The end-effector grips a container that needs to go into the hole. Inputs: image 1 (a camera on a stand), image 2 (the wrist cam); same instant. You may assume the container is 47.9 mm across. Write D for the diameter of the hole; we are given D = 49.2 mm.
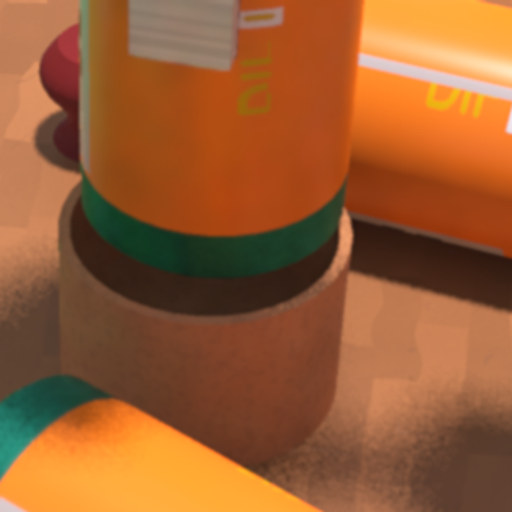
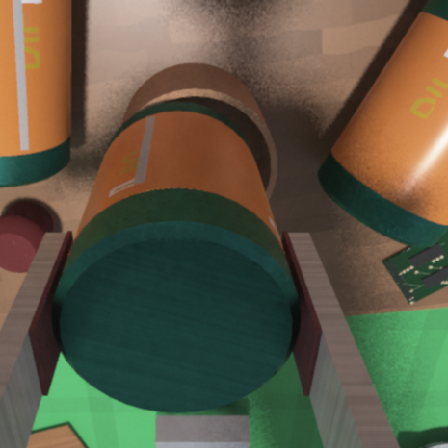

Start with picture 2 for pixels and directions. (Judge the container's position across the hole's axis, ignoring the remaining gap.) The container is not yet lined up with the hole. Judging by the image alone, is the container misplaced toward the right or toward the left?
Toward the left
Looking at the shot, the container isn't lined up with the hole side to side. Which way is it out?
Left
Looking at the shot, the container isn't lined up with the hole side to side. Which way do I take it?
Right
